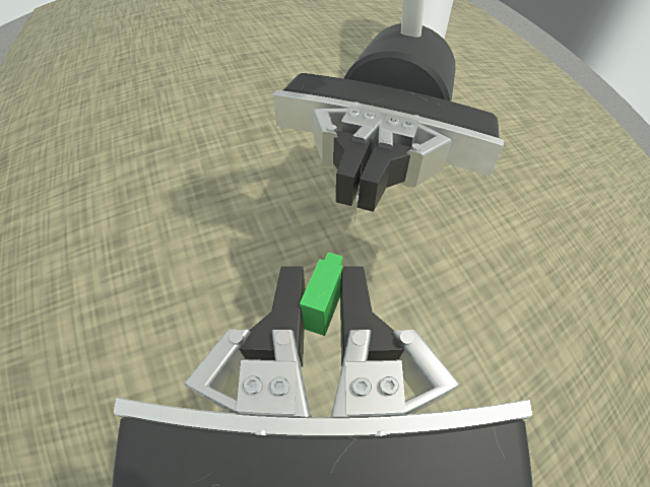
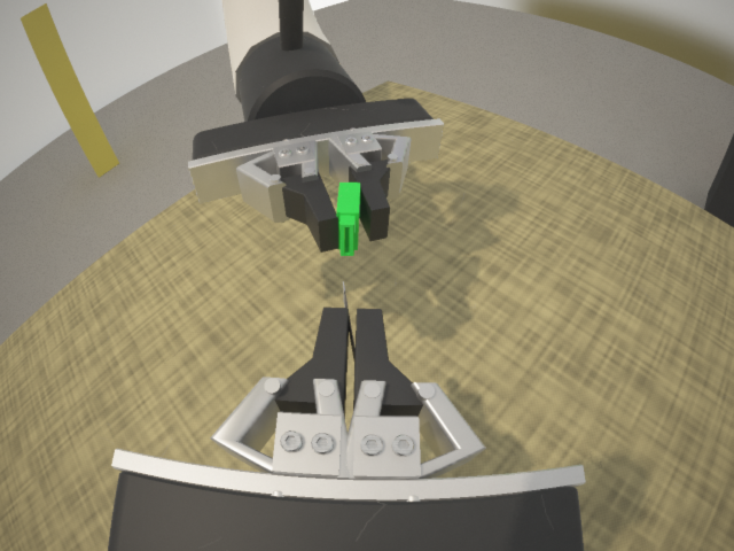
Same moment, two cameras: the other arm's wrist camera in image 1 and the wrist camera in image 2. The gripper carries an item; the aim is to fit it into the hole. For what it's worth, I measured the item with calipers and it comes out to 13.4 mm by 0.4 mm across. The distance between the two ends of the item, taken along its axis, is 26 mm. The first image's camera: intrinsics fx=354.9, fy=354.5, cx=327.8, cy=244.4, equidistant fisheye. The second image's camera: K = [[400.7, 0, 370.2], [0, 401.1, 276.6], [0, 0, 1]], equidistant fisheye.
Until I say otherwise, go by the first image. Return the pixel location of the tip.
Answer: (355, 212)
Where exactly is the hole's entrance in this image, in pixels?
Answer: (335, 267)
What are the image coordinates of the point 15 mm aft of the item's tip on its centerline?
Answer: (359, 188)
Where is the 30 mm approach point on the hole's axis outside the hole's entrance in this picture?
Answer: (357, 212)
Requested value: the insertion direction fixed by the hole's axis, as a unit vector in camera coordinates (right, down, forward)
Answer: [-0.33, 0.76, -0.56]
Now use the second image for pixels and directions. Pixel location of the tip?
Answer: (343, 293)
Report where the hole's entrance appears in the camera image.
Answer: (347, 241)
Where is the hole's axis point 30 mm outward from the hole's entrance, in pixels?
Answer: (343, 303)
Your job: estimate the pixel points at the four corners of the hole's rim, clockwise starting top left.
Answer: (344, 227), (349, 228), (349, 253), (345, 253)
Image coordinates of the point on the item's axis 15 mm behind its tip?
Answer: (350, 329)
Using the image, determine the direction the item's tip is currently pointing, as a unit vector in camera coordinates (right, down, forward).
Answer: [-0.18, -0.77, 0.61]
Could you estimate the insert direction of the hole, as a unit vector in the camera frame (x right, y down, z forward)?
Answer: [0.01, -0.78, 0.62]
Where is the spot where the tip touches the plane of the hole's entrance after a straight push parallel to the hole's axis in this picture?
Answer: (347, 236)
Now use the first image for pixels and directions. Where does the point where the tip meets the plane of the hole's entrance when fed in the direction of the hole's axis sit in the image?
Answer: (334, 263)
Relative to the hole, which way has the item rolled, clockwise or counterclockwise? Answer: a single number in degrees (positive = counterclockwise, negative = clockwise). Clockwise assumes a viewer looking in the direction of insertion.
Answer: 1
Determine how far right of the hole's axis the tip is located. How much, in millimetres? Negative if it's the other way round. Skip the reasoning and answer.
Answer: -0.7
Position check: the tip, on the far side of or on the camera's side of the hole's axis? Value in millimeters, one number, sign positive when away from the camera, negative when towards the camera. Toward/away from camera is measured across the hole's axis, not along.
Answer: -2.4
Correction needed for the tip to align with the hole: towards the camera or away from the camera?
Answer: Away
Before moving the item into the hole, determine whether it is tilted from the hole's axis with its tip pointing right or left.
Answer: Right
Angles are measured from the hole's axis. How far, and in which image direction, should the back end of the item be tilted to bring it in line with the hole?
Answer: 11° to the right
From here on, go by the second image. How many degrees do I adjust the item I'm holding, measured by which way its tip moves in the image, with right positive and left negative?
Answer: 11°
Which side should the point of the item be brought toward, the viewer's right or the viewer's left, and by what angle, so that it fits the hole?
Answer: The viewer's right, 11°
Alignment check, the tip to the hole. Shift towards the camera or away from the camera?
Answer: Away
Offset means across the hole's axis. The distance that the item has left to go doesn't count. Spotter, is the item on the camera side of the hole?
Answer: Yes
